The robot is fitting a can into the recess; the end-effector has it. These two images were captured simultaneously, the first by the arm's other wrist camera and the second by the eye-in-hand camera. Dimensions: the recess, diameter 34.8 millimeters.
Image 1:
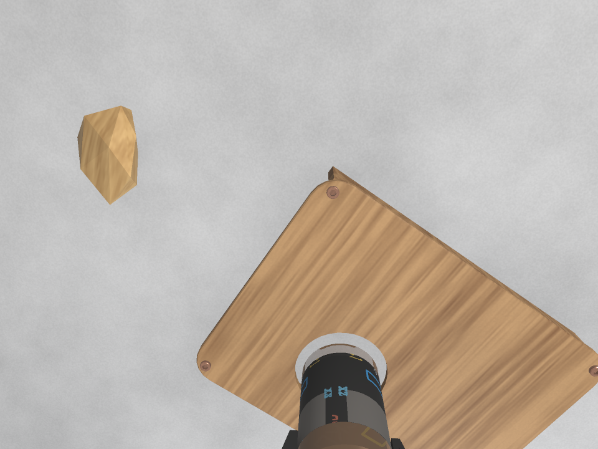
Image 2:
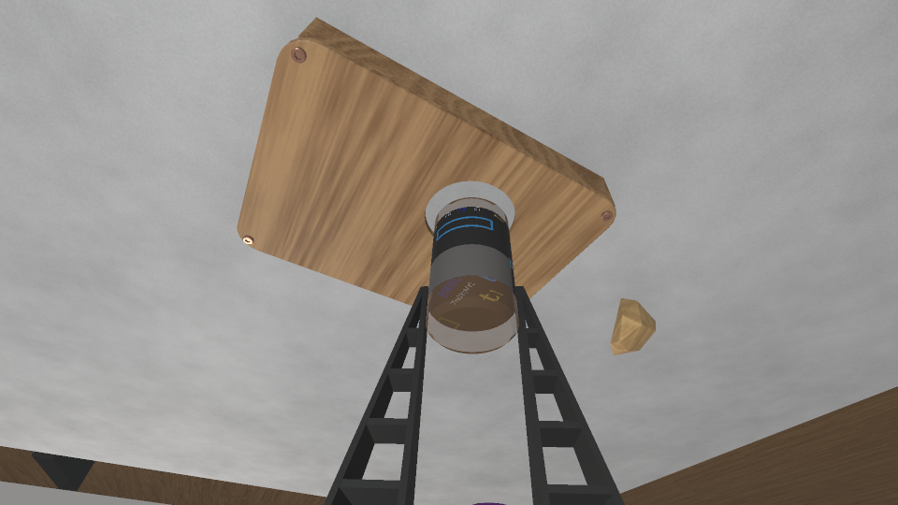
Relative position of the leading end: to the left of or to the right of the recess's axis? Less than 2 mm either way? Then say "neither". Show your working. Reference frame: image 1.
Leading end at (339, 372), recess at (340, 372)
Gap along the axis ≈ 1.4 mm
Pushed straight in, it lands at (339, 370)
Its miss has a component of 1.0 px to the left
Scale that way ≈ 2.67 px/mm
Offset = 1.0 / 2.67 = 0.4 mm
Final answer: neither
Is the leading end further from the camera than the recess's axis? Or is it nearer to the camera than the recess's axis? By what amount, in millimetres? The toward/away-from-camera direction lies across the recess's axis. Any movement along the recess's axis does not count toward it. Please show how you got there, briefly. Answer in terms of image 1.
Image 1: leading end at (339, 372), recess at (340, 372)
Image 2: leading end at (471, 223), recess at (469, 218)
Let g be the gap along the axis, d the offset away from image 1's camera, and s the offset to the right in image 1
s ≈ -0.4 mm
In image 1 it looks -0.1 mm out along the axis: 0.61 g + 0.79 d = -0.1
In image 2 it looks 1.8 mm out along the axis: 0.64 g - 0.76 d + 0.1 s = 1.8
Solving: g = 1.4 mm, d = -1.2 mm
Final answer: 1.2 mm nearer
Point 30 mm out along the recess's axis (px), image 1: (344, 433)
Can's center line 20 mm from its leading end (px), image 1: (341, 411)
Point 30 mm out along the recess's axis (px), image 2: (470, 276)
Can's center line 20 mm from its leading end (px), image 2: (471, 260)
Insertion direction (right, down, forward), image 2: [0.04, -0.70, 0.72]
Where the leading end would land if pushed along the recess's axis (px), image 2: (471, 221)
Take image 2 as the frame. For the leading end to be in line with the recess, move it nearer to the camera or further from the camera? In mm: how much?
1.2 mm nearer
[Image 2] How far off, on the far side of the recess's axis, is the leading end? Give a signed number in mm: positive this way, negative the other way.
1.2
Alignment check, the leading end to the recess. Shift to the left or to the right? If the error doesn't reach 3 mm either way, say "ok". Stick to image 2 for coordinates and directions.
ok
